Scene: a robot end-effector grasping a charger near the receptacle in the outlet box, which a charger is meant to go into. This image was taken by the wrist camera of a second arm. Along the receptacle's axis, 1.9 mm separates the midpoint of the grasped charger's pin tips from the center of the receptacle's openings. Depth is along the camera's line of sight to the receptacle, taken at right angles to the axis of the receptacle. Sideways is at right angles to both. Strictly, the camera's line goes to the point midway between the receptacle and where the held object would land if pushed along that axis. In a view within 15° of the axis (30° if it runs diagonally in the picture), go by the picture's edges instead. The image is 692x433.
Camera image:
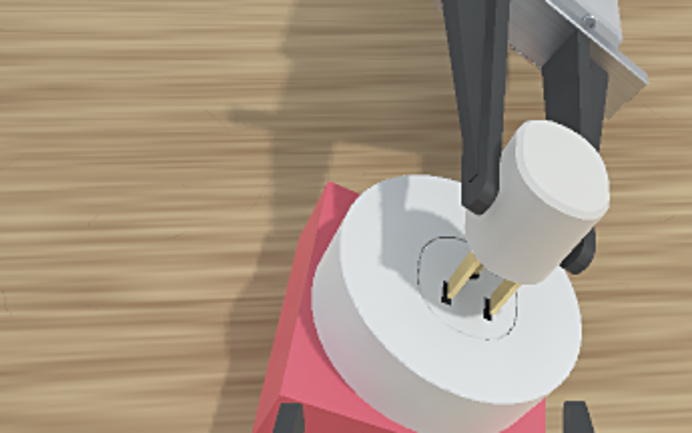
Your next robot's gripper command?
It's lined up and straight, so slide it straight in.

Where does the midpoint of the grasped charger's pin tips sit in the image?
(472,283)

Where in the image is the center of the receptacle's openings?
(469,286)

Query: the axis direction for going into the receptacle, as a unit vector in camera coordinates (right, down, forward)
[-0.46, 0.46, 0.76]

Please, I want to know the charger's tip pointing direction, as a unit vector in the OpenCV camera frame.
[-0.44, 0.48, 0.76]

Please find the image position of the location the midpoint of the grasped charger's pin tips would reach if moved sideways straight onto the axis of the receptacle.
(472,283)

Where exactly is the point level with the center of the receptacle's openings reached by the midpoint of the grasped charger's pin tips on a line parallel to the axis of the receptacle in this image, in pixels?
(469,287)

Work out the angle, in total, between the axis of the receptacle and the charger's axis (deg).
1
